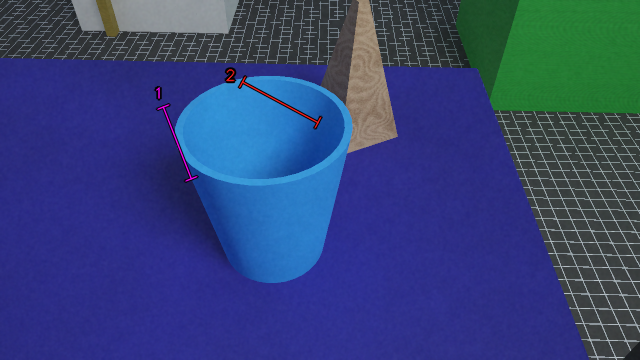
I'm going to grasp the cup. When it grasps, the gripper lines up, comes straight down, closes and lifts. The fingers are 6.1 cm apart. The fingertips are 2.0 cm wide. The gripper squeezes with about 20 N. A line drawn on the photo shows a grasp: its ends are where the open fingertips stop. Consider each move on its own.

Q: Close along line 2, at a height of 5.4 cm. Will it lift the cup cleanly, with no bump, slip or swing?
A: No

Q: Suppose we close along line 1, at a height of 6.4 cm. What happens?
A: A finger hits the cup on the way in.
